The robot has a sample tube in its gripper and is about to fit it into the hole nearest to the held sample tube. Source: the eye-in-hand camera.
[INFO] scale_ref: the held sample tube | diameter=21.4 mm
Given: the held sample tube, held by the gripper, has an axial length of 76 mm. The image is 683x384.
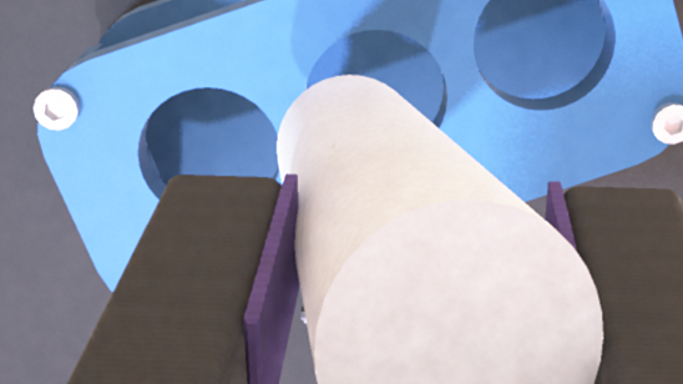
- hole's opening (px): [376, 99]
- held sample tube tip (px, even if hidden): [348, 144]
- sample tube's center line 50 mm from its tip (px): [402, 240]
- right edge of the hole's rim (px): [447, 95]
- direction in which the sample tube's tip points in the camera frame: [-0.16, -0.09, 0.98]
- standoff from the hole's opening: 12 mm
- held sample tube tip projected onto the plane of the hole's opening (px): [348, 119]
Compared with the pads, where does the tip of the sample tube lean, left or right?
left
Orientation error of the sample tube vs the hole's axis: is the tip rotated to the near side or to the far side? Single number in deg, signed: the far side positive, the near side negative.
9
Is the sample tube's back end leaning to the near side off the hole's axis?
yes
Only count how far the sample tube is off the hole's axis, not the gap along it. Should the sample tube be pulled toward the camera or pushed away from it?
pulled
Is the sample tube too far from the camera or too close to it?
Too far from the camera, by 3 mm.
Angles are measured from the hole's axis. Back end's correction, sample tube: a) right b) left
b
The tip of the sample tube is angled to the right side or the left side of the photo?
It is angled to the left side.
